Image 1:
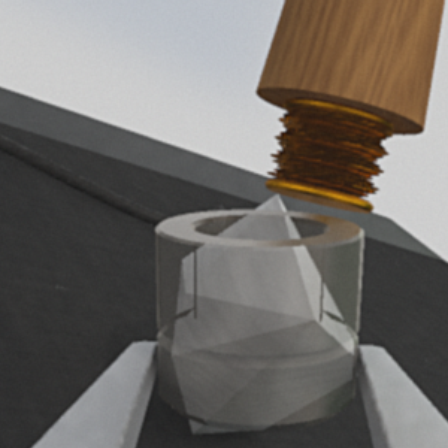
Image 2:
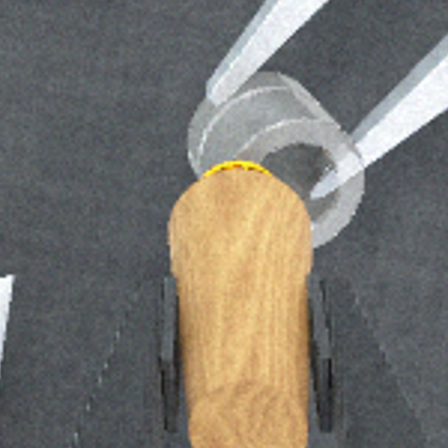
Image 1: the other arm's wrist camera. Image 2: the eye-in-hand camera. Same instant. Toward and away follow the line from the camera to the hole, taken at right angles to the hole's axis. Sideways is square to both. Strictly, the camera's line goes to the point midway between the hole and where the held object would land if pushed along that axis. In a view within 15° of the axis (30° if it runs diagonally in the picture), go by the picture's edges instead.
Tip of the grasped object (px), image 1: (318, 201)
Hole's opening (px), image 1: (259, 226)
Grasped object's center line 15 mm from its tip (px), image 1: (344, 92)
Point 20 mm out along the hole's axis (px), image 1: (262, 65)
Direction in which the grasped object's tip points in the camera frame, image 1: [-0.23, 0.97, 0.12]
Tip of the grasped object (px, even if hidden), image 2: (238, 199)
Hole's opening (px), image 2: (294, 189)
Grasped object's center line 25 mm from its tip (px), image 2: (241, 275)
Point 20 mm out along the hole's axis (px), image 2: (337, 247)
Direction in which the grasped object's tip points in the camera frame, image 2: [0.09, -0.28, 0.96]
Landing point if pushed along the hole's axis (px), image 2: (234, 193)
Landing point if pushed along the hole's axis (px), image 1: (317, 217)

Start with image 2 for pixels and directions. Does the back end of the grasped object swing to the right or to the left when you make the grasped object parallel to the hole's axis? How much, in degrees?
13.4° right

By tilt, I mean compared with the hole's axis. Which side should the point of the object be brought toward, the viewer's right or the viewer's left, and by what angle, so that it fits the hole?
The viewer's left, 13.4°

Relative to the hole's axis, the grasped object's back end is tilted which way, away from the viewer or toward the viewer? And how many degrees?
10.3° toward

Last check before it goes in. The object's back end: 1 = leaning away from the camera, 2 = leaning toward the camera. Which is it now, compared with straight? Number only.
2

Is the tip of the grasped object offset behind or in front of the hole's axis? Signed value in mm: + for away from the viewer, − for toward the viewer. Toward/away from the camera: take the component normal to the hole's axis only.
-6.5

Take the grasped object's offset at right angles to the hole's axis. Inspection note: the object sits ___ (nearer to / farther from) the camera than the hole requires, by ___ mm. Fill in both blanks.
Nearer to, 6.5 mm

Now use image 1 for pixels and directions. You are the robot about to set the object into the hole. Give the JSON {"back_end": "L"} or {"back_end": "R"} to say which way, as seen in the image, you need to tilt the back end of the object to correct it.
{"back_end": "L"}

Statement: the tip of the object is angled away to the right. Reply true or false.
false

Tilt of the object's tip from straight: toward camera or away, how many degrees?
Toward, 12.1°

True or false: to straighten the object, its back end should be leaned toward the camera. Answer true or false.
true

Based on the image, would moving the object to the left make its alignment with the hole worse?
No
